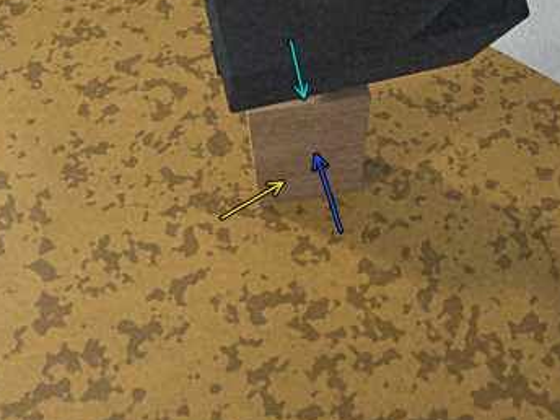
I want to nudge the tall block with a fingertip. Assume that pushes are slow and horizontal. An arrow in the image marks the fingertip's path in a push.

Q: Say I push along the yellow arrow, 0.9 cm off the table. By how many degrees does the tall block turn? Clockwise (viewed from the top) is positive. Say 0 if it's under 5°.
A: 0
